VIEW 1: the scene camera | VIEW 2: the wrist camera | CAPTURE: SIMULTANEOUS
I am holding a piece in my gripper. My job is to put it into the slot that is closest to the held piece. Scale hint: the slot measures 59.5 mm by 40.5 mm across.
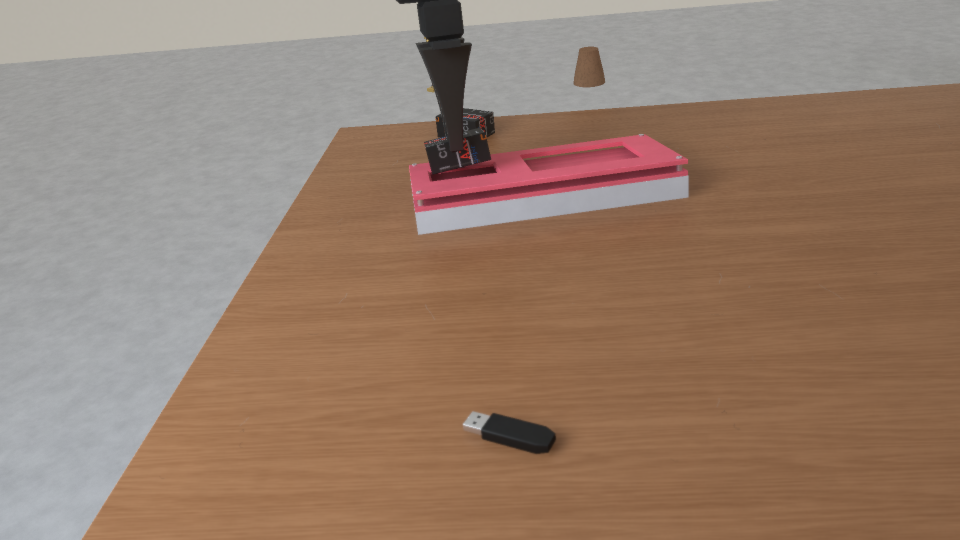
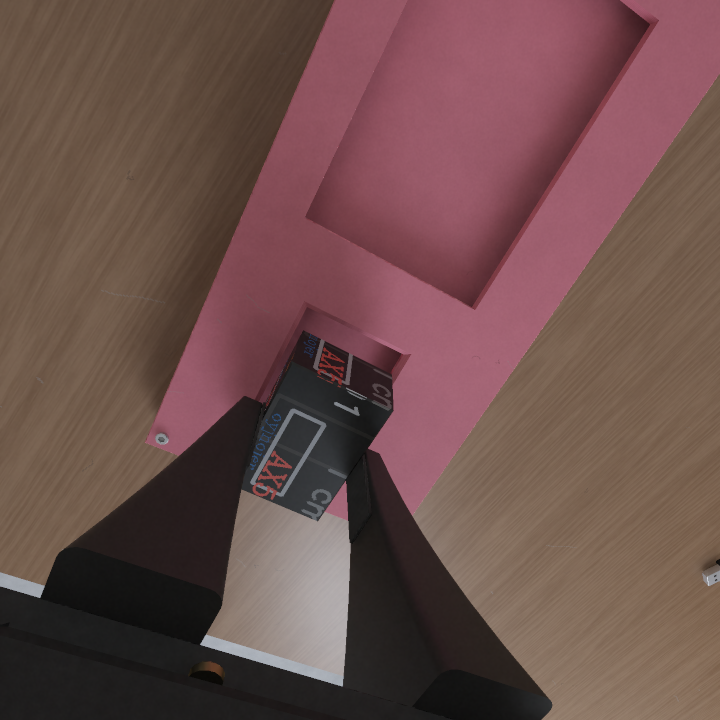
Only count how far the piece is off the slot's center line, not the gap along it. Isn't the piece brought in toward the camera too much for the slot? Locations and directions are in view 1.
No

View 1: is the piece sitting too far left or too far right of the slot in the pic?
too far left

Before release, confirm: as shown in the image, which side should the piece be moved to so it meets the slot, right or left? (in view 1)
Right

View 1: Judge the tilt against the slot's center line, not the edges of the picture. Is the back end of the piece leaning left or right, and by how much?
Left, 7°

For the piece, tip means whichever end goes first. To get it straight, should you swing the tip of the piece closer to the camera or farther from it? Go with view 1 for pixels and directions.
farther
